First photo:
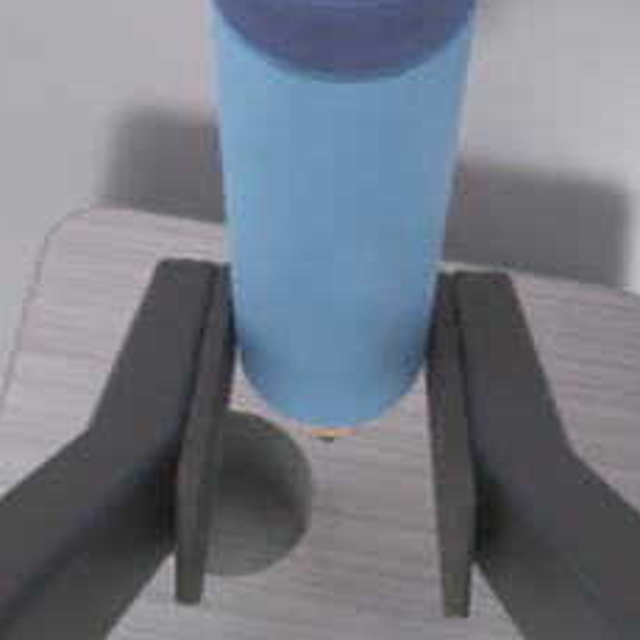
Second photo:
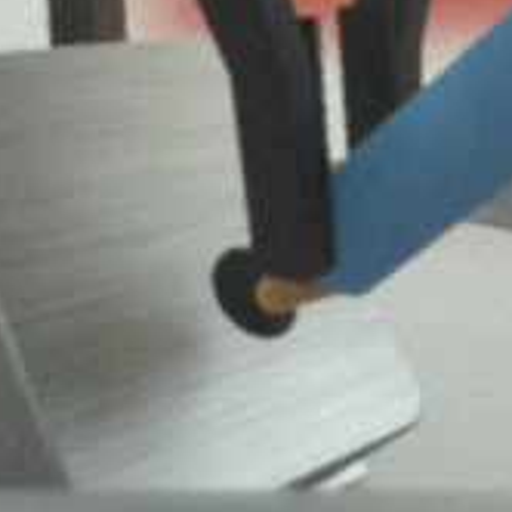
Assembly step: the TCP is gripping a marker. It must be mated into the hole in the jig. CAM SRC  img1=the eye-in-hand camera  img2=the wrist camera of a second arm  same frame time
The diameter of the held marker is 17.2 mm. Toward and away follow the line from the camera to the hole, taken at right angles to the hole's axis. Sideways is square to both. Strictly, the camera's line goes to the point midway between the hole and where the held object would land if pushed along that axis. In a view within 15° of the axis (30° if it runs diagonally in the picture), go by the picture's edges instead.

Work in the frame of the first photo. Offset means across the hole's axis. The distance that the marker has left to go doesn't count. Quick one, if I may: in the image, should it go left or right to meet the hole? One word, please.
left
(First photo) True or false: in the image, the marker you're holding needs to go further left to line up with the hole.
True
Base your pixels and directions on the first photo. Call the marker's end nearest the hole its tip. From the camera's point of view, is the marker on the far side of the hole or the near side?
The far side
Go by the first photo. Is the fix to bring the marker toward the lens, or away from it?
Toward the lens, 5 mm.
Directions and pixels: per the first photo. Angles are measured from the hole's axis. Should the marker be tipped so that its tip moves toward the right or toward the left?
Its tip should move toward the left.
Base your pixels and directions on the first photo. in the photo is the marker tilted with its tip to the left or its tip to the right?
right
